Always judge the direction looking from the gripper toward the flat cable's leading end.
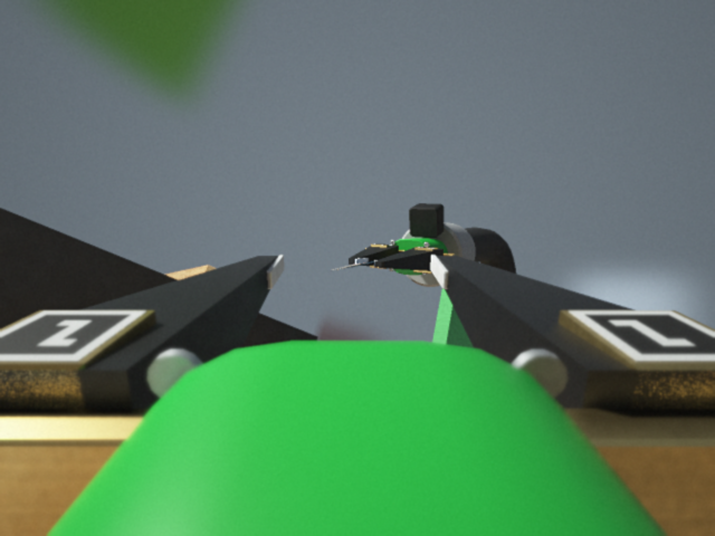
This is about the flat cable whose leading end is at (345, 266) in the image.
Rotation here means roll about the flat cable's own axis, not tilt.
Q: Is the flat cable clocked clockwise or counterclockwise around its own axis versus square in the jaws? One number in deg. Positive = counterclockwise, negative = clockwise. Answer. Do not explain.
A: -16.7

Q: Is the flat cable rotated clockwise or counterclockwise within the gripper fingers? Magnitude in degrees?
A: Clockwise, 16.7 deg
